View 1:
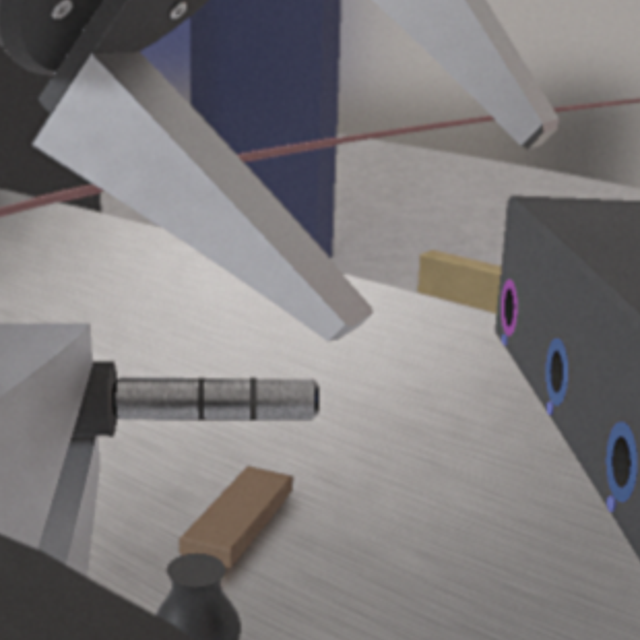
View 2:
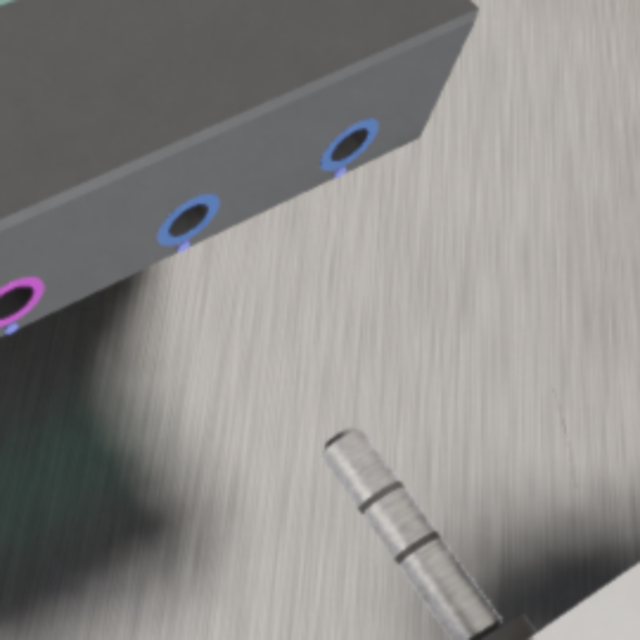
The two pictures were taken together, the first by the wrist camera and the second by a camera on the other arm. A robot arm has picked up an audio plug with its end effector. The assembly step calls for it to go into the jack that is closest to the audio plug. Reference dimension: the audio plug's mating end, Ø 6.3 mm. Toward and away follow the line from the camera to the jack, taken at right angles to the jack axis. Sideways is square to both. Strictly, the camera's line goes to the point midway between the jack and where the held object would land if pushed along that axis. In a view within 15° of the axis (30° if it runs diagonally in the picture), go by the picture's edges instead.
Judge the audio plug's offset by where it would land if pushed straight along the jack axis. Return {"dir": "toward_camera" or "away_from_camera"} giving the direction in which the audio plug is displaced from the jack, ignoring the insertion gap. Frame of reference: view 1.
{"dir": "away_from_camera"}
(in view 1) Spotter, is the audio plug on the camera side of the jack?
No
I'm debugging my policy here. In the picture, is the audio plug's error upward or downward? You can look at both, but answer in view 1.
Downward
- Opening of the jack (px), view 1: [556, 371]
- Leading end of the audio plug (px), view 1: [318, 399]
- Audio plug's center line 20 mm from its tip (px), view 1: [181, 399]
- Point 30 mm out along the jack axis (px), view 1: [359, 372]
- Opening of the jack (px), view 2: [188, 220]
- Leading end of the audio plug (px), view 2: [338, 438]
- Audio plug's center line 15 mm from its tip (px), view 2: [408, 535]
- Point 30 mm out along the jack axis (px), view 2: [317, 388]
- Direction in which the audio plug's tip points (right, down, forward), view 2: [-0.49, -0.78, 0.39]
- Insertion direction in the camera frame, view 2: [-0.51, -0.76, 0.40]
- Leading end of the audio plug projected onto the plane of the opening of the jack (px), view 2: [186, 236]
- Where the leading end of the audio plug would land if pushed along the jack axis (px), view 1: [553, 397]
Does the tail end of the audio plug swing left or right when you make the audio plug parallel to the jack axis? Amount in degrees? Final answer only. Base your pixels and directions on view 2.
1.3 deg right
